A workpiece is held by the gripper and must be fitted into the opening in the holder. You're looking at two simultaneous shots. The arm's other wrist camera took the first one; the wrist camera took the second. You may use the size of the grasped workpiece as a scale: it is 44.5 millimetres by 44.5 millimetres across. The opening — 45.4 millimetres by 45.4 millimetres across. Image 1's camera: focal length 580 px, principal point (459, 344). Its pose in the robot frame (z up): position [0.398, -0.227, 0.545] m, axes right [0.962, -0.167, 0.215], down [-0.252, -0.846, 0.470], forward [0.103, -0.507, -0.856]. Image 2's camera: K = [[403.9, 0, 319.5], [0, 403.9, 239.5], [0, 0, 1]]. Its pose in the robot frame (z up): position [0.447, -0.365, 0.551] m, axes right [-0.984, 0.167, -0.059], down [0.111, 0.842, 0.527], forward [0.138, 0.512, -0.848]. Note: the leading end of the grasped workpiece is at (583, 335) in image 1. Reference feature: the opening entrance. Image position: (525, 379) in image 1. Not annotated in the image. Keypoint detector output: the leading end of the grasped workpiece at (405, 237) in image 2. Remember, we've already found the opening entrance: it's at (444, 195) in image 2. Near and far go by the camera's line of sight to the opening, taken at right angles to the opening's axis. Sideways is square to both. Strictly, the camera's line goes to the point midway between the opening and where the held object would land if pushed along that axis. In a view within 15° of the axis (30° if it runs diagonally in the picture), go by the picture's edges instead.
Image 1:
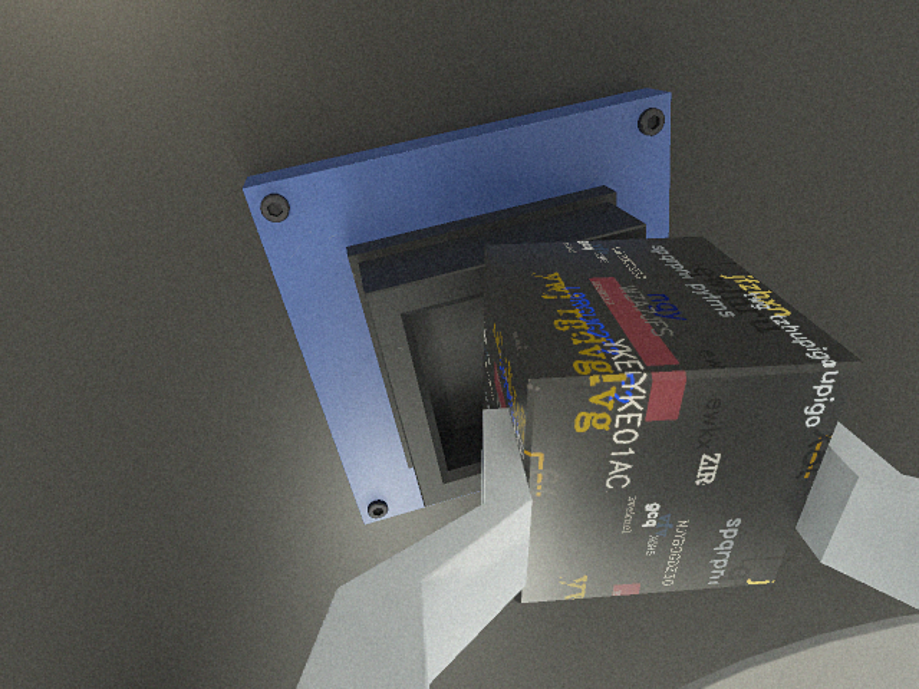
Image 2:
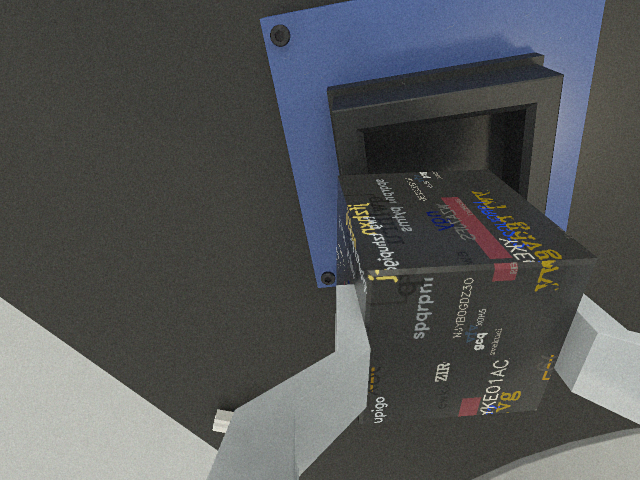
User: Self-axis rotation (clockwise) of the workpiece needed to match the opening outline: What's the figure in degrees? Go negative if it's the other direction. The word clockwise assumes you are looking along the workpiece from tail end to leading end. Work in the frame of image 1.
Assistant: -9
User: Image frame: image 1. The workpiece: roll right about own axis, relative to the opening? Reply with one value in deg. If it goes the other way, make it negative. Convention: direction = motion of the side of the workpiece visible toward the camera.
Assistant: 9
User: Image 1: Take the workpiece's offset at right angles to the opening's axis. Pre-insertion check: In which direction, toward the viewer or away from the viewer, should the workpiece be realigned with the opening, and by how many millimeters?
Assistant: Away from the viewer, 4.3 mm
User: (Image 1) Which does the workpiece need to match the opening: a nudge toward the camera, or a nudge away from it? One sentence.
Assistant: It needs a nudge away from the camera.
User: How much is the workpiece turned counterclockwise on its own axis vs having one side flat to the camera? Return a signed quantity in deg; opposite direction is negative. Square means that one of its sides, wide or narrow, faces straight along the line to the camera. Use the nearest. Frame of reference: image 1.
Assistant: -29
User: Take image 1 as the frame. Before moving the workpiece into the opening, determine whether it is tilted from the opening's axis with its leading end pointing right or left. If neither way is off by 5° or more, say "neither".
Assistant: right
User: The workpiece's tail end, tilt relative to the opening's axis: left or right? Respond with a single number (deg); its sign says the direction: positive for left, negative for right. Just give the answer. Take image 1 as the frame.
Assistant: 7
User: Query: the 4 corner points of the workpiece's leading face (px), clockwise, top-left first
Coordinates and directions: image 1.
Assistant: (488, 247), (696, 238), (661, 408), (485, 418)
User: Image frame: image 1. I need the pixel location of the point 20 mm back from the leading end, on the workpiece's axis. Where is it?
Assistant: (610, 386)
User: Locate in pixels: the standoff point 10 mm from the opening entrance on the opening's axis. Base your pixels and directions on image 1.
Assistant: (539, 402)
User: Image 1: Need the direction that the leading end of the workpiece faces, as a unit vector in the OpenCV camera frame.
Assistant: [-0.08, -0.50, 0.86]
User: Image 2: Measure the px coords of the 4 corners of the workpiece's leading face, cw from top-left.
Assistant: (339, 177), (484, 171), (460, 287), (338, 294)
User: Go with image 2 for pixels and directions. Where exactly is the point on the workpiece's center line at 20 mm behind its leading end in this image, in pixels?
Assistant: (424, 273)
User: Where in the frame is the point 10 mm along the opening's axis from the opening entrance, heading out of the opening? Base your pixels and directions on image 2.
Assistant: (451, 210)
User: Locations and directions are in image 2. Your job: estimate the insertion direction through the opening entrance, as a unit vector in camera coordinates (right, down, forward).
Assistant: [0.06, -0.53, 0.85]
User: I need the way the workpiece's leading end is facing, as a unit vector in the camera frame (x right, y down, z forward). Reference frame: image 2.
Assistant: [-0.08, -0.50, 0.86]
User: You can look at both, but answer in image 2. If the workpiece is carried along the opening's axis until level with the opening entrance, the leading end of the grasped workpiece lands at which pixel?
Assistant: (404, 230)
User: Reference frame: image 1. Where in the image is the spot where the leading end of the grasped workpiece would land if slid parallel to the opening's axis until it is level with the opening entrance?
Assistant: (575, 325)
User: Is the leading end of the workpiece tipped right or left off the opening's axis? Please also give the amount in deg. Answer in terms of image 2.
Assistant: 8° left
